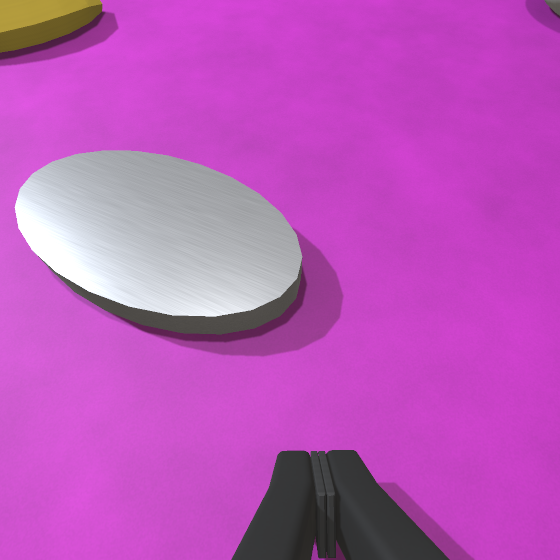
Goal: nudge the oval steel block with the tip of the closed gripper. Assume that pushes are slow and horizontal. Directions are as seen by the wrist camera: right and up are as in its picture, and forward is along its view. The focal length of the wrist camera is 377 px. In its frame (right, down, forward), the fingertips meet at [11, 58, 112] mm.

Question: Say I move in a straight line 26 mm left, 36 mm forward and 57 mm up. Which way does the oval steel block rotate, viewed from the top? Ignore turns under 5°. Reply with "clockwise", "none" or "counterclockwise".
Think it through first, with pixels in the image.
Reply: The push goes from [318, 477] to [243, 284].
In the image, it goes mostly up.
The center of mass is at [156, 232].
The push's line passes right of the center of mass.
Pushing up, right of the center of mass, turns it counterclockwise.
Answer: counterclockwise
